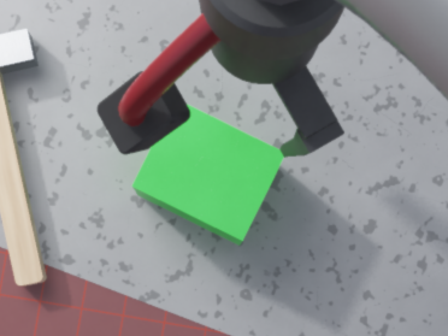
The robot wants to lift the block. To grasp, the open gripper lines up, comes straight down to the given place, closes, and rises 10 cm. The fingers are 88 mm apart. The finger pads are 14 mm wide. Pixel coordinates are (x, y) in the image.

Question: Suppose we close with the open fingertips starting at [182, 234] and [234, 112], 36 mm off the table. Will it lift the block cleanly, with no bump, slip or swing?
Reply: Yes.
